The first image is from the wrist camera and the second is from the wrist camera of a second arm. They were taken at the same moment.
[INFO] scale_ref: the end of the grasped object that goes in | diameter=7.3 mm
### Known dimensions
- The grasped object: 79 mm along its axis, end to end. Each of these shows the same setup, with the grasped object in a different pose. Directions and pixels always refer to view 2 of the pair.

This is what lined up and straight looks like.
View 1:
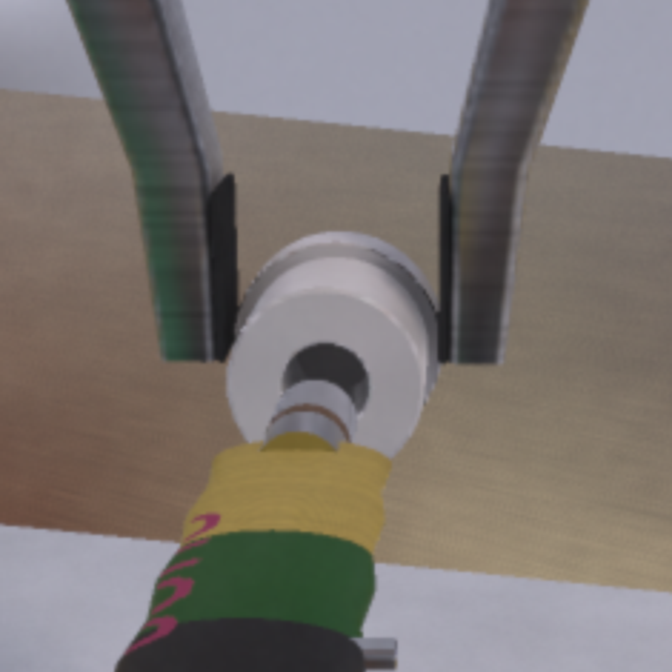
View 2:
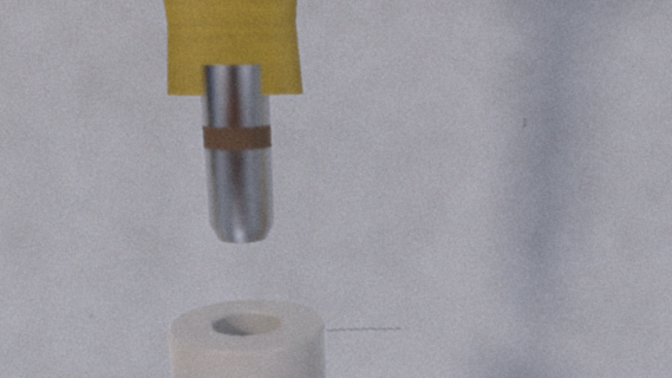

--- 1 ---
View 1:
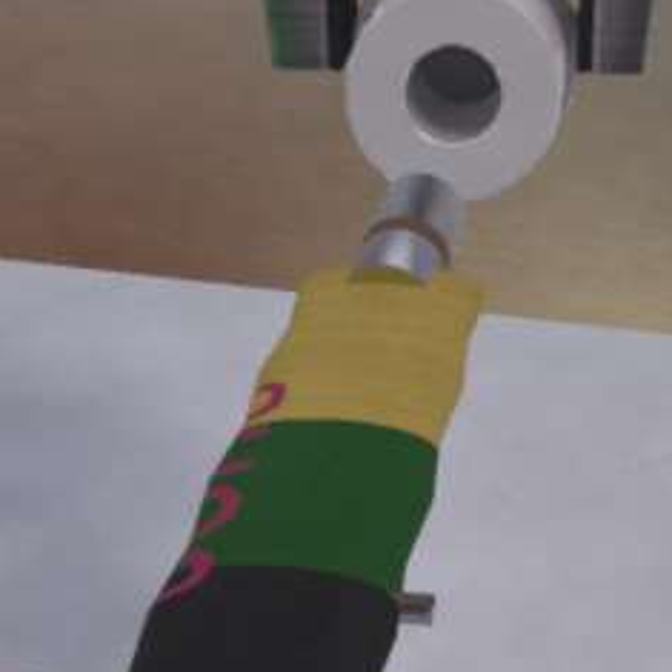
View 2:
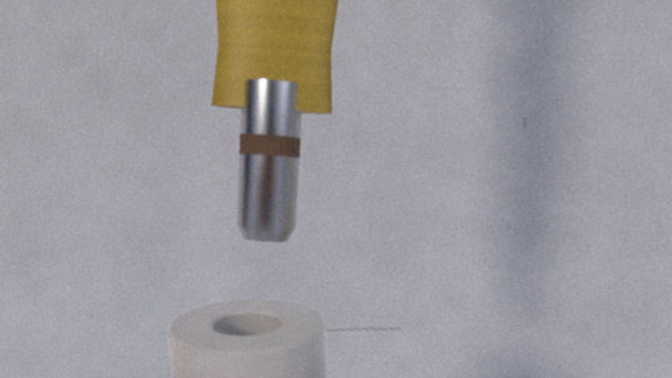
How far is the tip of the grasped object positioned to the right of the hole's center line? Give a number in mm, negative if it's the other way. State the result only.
2.7
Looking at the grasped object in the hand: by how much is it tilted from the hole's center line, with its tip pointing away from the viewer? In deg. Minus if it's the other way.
-8
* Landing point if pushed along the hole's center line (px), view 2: [268, 303]
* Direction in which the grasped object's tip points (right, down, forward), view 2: [-0.07, 0.98, 0.20]

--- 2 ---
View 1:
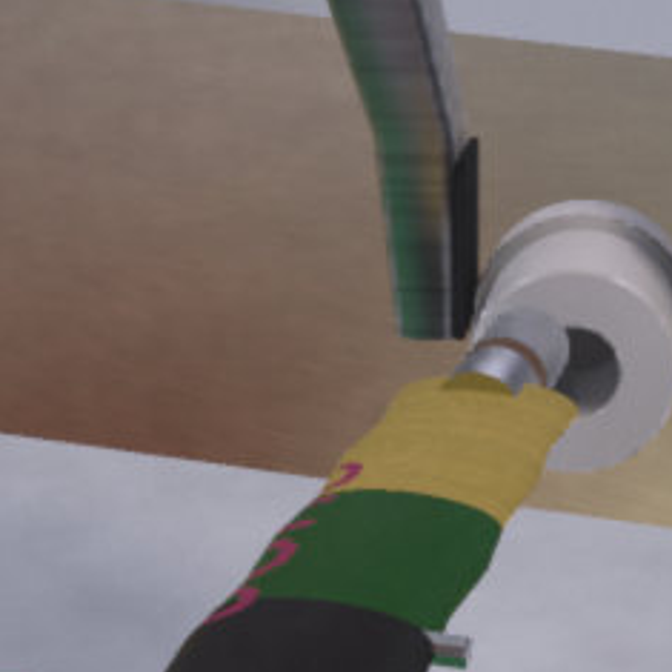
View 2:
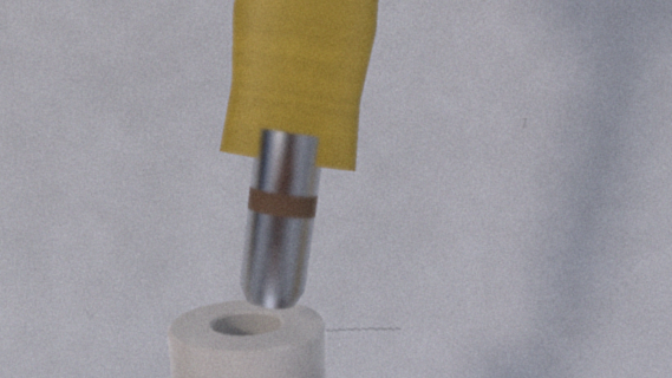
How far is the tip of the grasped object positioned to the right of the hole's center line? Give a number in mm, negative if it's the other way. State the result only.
2.8
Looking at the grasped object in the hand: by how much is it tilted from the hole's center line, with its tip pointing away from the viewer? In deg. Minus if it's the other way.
-2
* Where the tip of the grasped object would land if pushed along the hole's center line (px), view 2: [272, 334]
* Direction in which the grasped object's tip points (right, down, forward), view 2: [-0.14, 0.95, 0.28]

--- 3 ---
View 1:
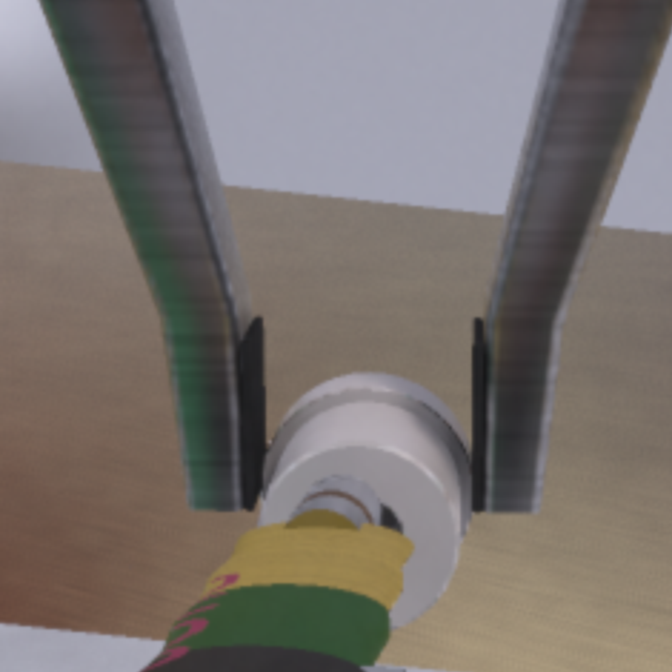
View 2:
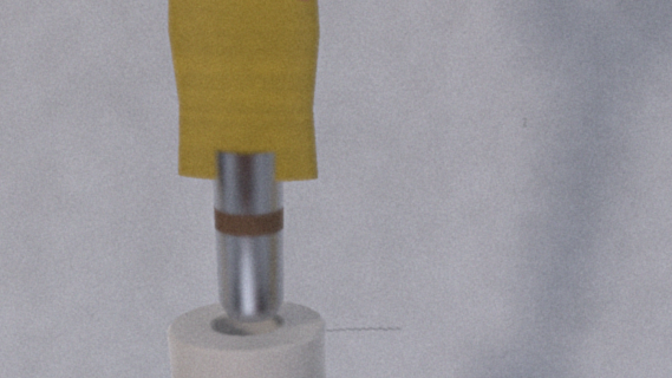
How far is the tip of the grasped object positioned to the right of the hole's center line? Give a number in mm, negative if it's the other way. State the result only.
0.6
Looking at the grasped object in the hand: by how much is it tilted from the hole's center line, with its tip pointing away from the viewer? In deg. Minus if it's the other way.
6
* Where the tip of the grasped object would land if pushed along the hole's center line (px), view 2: [253, 333]
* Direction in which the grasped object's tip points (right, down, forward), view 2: [-0.02, 0.90, 0.43]

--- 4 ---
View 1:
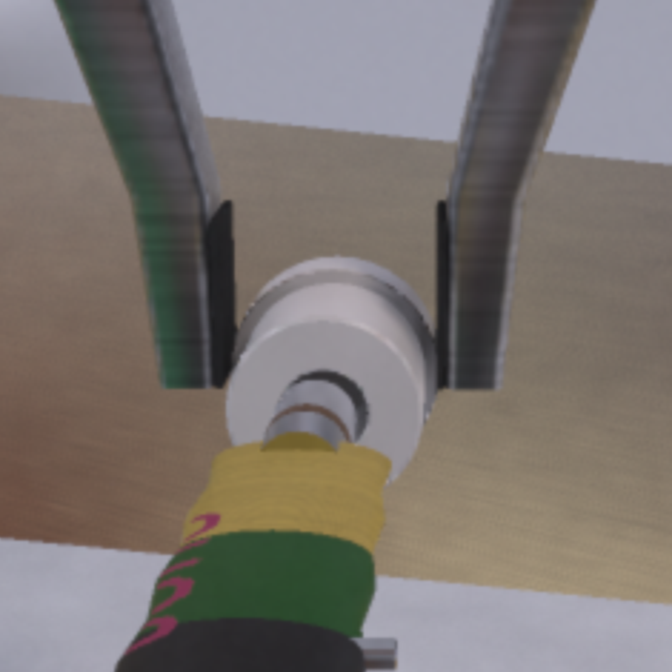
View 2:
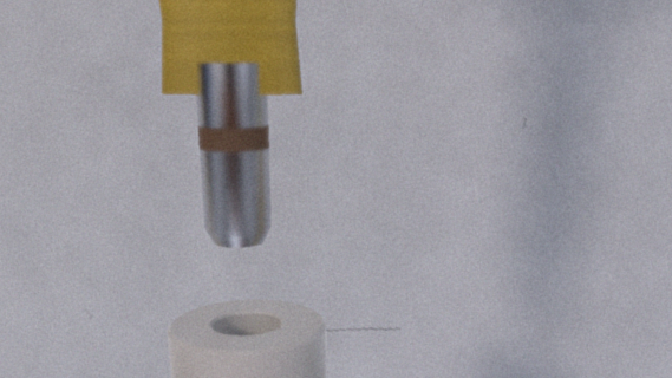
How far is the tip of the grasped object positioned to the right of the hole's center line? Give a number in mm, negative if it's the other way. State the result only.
-0.5
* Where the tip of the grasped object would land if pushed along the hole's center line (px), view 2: [243, 330]
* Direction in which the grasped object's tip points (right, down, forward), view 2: [0.00, 0.94, 0.34]

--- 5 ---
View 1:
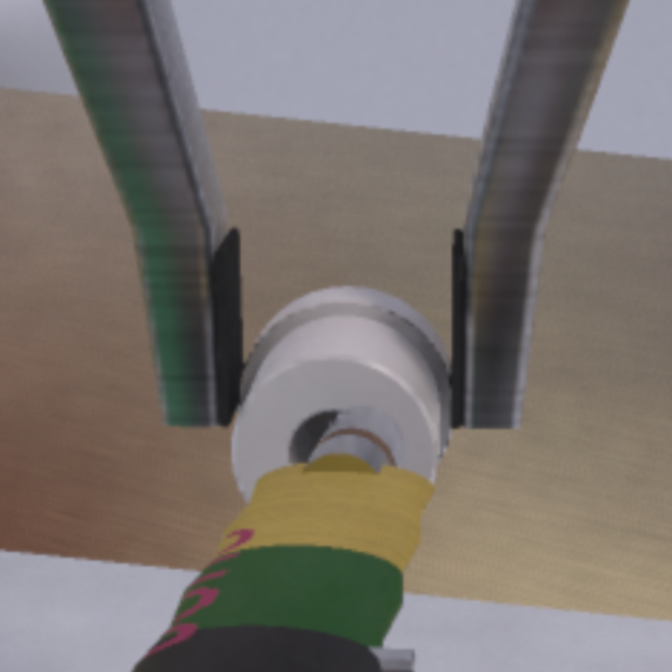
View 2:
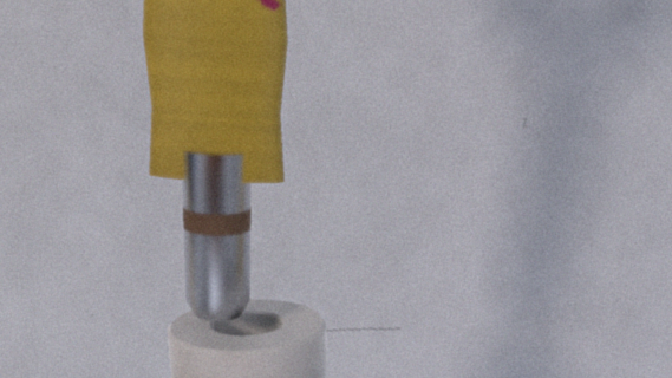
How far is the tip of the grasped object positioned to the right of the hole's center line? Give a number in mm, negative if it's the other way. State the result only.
-3.3
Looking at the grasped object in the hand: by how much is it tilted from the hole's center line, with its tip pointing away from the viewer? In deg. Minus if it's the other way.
3
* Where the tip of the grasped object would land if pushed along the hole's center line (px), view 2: [219, 328]
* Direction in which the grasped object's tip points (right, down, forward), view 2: [-0.05, 0.92, 0.38]
